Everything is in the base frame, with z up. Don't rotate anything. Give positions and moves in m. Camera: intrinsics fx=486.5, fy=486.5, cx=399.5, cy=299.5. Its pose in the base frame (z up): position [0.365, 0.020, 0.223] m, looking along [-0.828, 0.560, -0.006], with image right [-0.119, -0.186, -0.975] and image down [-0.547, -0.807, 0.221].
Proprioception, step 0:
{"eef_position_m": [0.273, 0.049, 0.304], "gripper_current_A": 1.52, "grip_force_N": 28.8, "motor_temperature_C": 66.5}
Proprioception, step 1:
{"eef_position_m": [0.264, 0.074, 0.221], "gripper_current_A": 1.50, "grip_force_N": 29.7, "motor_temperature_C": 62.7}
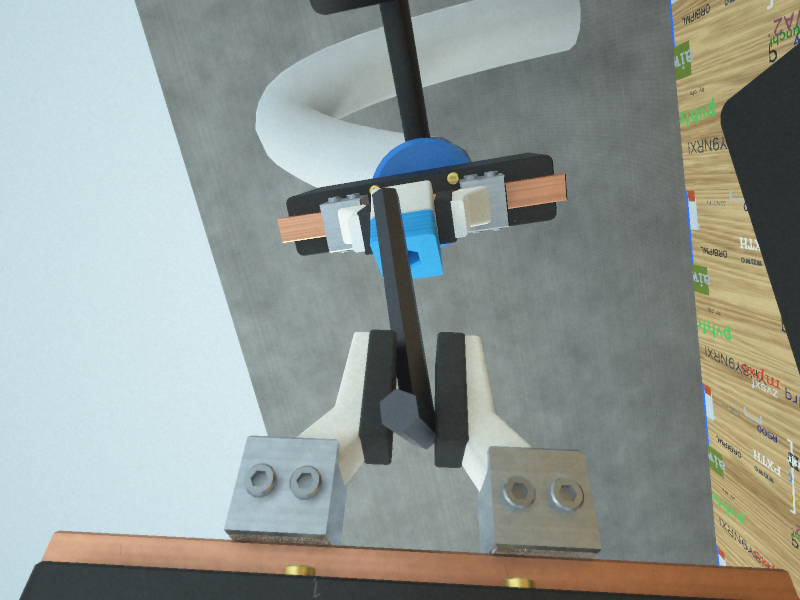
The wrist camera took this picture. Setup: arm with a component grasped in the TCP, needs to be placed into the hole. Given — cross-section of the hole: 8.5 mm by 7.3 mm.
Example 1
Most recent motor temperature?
62.7 C
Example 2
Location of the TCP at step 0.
[0.273, 0.049, 0.304]
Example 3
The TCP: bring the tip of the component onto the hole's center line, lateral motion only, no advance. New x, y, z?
[0.234, 0.073, 0.218]
